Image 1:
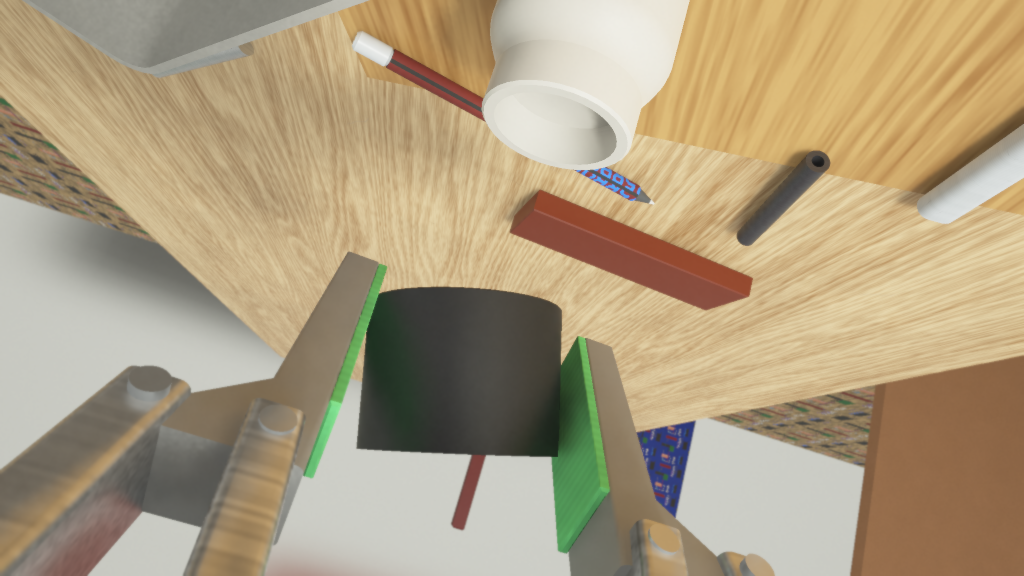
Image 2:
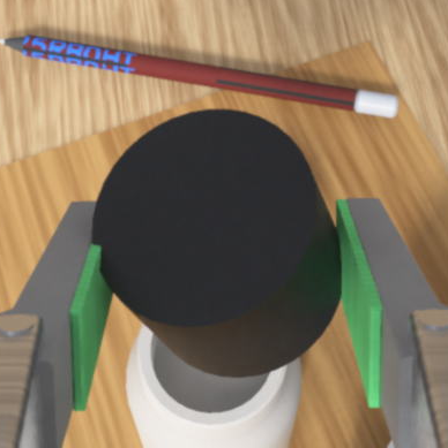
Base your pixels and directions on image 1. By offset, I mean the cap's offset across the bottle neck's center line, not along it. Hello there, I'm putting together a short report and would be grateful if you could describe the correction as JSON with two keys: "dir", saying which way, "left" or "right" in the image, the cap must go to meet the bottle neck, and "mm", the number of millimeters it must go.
{"dir": "right", "mm": 6.2}
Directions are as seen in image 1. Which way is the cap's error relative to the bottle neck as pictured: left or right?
Left
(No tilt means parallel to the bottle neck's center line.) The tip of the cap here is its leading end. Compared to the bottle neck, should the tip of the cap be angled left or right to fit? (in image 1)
Right.
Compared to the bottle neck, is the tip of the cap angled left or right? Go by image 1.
Left.
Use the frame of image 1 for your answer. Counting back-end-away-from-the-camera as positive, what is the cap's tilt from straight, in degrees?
3 degrees
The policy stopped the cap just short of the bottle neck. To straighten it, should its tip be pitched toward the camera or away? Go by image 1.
Its tip should be pitched away from the camera.
